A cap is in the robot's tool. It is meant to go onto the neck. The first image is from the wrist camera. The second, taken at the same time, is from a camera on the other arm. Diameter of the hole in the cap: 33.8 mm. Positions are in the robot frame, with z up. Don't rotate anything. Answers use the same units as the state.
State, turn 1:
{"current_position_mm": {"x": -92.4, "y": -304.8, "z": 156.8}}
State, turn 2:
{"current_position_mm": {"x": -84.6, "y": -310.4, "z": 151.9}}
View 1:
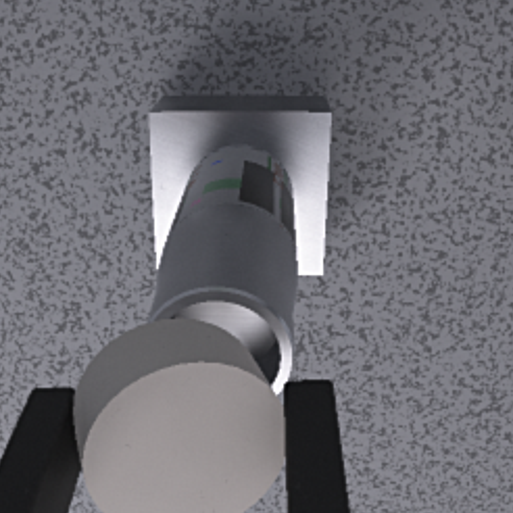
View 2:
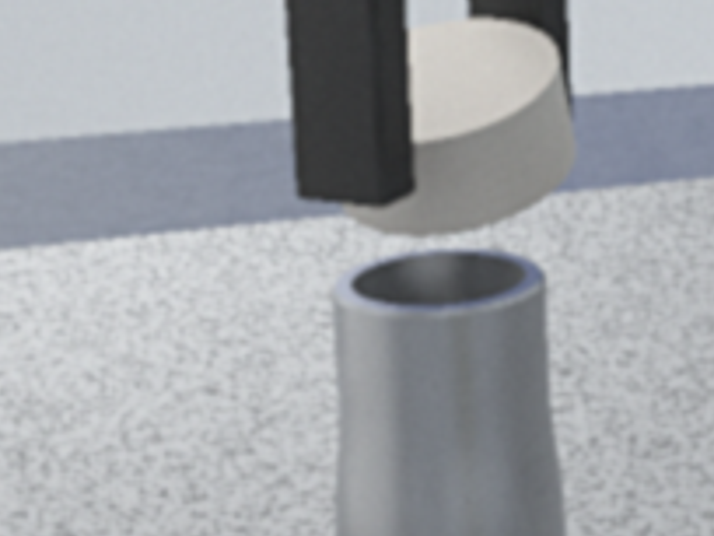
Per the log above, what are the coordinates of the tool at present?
{"x": -84.6, "y": -310.4, "z": 151.9}
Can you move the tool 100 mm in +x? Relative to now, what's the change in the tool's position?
{"x": 100.0, "y": 0.0, "z": 0.0}
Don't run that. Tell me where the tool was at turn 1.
{"x": -92.4, "y": -304.8, "z": 156.8}
